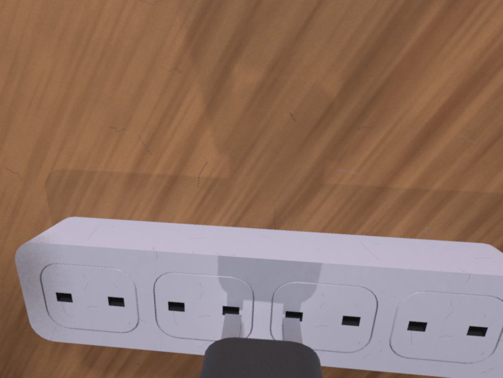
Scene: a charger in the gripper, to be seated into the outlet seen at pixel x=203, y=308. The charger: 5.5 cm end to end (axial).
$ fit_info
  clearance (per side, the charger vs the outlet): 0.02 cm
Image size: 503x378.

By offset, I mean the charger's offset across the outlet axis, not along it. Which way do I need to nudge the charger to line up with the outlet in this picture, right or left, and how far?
Left, 23.3 mm
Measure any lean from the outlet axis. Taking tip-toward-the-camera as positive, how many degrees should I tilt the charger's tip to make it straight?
-4 degrees
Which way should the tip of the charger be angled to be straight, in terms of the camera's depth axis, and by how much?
Away from the camera, 4°
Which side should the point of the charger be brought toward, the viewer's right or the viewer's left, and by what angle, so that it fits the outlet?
The viewer's right, 2°
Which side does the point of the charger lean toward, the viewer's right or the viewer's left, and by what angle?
The viewer's left, 2°
